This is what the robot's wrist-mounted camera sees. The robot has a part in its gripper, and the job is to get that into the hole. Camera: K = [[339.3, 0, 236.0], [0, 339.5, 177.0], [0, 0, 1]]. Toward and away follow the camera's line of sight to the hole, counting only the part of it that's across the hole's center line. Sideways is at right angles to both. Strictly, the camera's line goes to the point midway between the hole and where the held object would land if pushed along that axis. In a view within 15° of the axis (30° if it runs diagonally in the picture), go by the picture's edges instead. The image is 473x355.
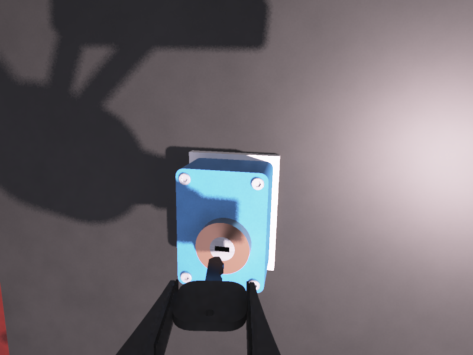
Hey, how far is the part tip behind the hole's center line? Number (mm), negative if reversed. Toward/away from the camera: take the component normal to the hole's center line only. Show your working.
Tip at (217, 258), hole at (222, 249)
Gap along the axis ≈ 11.7 mm
Pushed straight in, it lands at (222, 248)
Its miss has a component of 0.3 px toward the viewer
Scale that way ≈ 1.68 px/mm
Offset = 0.3 / 1.68 = 0.2 mm
Final answer: -0.2

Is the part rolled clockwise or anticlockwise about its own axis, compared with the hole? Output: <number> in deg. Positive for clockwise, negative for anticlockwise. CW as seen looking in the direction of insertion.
0

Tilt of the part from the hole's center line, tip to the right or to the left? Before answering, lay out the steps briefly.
Tip at (217, 258)
50 mm back along its center line: (208, 324)
If it were straight, that would be at (185, 321)
The difference has a component of 21.7 px to the right
At about 2.78 px/mm, that's 21.7 / 2.78 = 7.8 mm
Its rear end leans asin(7.8 / 50) = 9° that way, so its tip points to the left
Final answer: left

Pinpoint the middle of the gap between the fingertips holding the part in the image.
(212, 292)

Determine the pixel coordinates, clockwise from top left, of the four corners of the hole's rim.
(214, 245), (229, 247), (229, 252), (214, 250)

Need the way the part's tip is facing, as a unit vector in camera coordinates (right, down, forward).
[0.01, -0.24, 0.97]

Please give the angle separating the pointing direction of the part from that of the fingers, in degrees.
0

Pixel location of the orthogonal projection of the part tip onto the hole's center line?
(217, 259)
